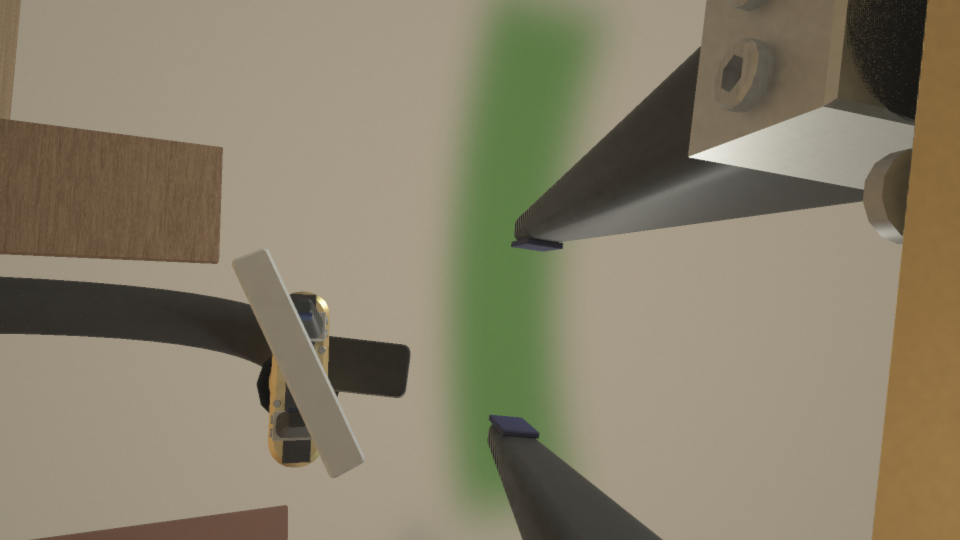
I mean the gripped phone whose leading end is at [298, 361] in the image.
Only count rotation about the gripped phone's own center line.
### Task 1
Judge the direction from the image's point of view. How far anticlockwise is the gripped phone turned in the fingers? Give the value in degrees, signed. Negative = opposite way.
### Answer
+26
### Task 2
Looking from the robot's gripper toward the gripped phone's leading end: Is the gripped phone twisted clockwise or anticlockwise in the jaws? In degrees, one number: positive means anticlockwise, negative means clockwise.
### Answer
-26
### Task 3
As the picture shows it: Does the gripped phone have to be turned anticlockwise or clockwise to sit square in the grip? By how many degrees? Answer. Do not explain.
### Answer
26° clockwise
